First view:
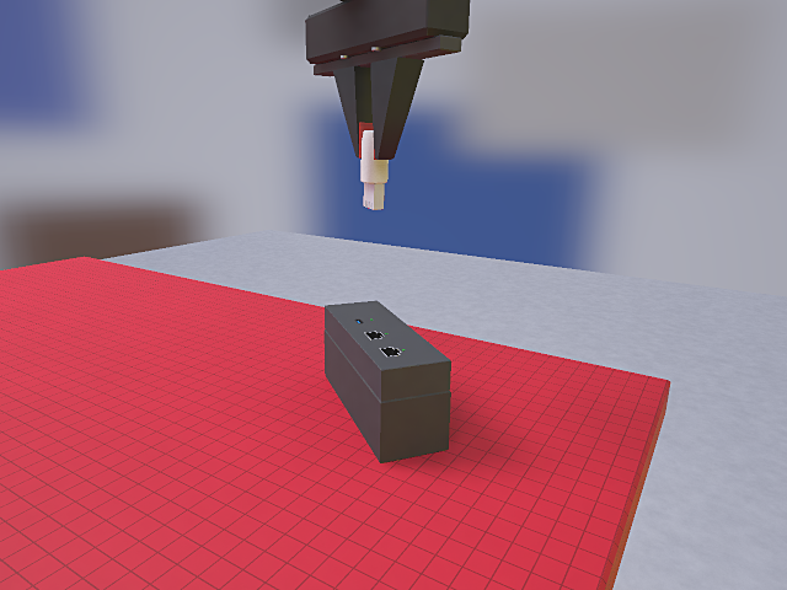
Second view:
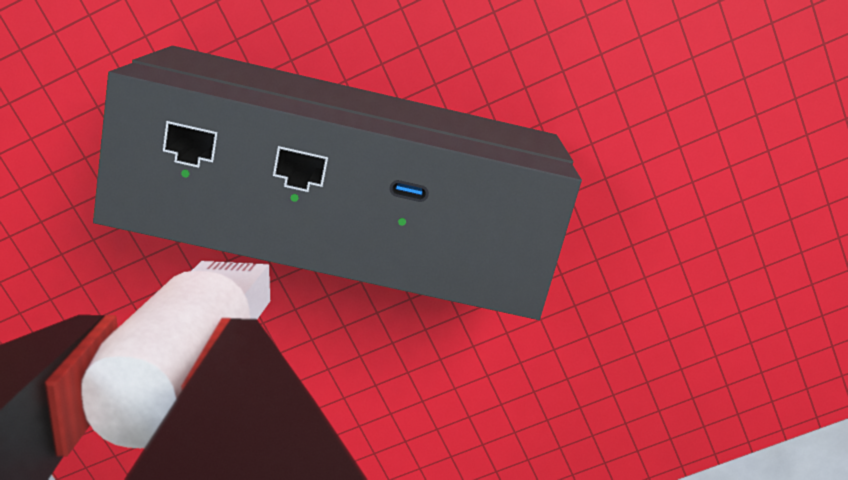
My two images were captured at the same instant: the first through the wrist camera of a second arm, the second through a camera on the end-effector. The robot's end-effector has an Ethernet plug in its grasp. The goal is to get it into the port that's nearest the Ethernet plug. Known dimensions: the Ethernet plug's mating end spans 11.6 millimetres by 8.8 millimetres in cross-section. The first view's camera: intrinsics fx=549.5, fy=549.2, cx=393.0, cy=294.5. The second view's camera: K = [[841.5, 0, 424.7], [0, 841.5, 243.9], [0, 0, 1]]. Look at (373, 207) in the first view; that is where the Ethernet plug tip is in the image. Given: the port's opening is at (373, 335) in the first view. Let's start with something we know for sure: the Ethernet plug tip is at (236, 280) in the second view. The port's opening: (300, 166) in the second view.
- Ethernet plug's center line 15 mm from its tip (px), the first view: (374, 181)
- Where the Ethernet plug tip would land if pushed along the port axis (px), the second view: (305, 168)

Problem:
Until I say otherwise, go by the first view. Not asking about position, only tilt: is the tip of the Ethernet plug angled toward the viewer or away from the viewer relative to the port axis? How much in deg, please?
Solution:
4 deg away
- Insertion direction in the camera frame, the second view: [0.02, -0.33, 0.94]
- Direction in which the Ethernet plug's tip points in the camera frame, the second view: [0.10, -0.31, 0.95]
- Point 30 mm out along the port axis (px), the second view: (279, 199)

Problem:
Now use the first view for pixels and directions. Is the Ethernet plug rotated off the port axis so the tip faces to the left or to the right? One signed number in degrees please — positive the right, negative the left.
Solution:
-1

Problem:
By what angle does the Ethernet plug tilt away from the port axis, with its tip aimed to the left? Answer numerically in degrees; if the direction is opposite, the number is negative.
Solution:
+1

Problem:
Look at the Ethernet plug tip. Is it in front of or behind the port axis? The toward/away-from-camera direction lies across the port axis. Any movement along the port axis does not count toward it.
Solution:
Behind

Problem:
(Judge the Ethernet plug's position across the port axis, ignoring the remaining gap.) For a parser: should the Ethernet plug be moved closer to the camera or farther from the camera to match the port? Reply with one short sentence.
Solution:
It should be moved closer to the camera.

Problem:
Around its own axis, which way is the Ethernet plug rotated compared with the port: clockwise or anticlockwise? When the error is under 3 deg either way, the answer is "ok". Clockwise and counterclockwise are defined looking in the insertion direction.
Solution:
Anticlockwise
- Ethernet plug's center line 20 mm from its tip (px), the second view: (195, 328)
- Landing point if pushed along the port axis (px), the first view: (372, 334)
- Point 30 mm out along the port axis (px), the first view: (373, 288)

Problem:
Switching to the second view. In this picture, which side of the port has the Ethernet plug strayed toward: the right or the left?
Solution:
It has strayed toward the right.

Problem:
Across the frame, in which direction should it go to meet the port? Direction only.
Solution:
left
